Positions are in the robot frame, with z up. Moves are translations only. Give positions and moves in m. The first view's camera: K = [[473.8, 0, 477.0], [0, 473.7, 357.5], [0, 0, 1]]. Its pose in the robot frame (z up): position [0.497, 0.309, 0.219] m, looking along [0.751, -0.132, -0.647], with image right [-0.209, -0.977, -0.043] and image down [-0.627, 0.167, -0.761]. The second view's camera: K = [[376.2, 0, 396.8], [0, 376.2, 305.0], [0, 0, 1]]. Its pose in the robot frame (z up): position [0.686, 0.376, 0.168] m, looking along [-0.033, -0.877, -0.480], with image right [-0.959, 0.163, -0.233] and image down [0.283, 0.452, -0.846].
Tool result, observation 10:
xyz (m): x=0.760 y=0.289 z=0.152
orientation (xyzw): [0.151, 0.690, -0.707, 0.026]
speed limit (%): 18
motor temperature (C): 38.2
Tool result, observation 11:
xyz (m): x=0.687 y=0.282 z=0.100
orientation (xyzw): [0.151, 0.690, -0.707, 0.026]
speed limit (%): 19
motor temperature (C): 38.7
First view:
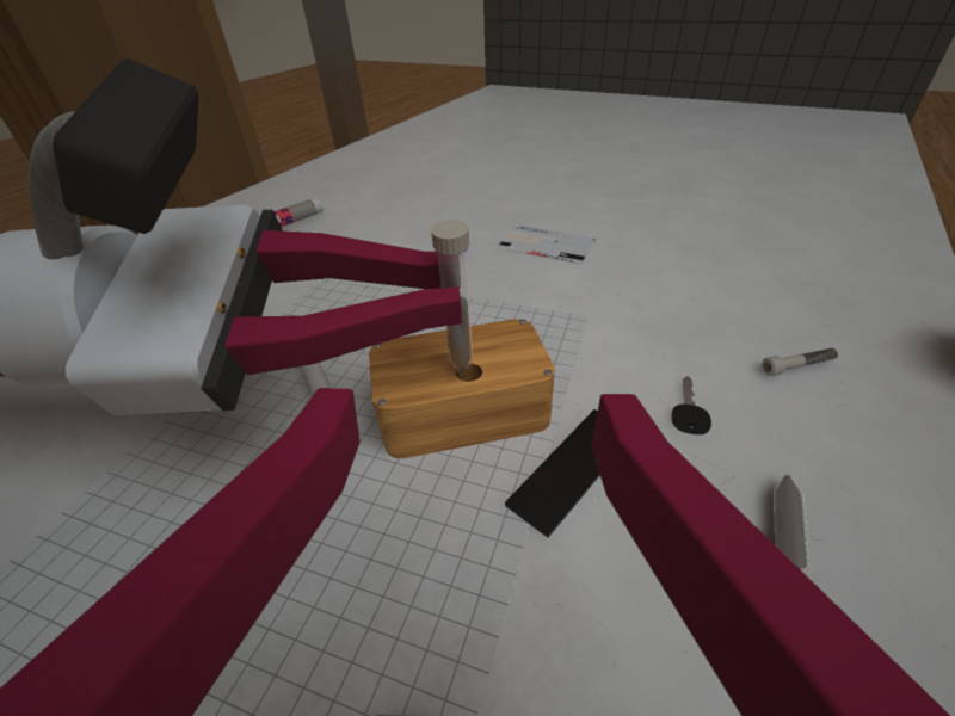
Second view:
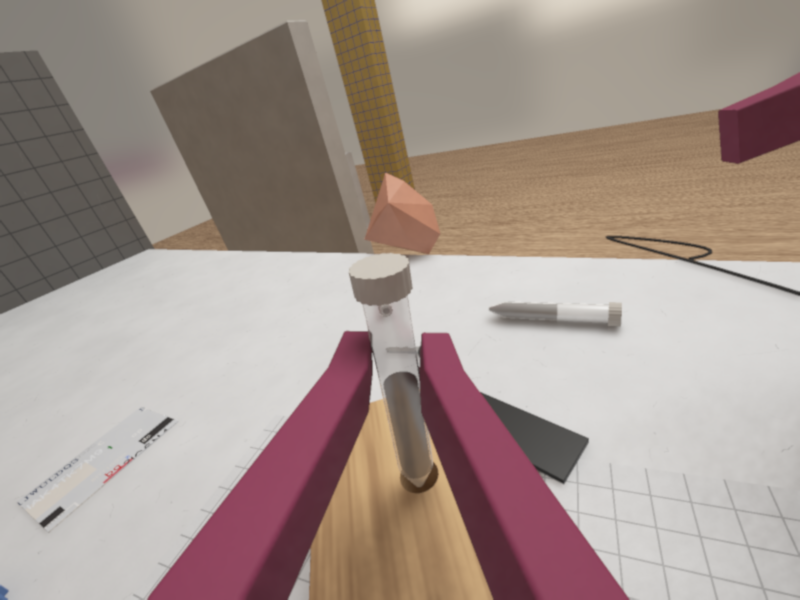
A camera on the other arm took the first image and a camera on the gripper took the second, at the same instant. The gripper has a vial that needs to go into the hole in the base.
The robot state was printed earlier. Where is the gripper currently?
x=0.687 y=0.282 z=0.100

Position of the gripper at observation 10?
x=0.760 y=0.289 z=0.152

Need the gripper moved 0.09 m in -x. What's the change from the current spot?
x=-0.090 y=0.000 z=0.000

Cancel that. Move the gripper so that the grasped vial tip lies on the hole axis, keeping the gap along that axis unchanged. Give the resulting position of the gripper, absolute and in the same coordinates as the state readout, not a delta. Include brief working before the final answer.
Now at x=0.687 y=0.282 z=0.100
Move by x=-0.001 y=-0.004 z=0.000
x: 0.687 - 0.001 = 0.686
y: 0.282 - 0.004 = 0.278
z: 0.100 + 0.000 = 0.100
Answer: x=0.686 y=0.278 z=0.100
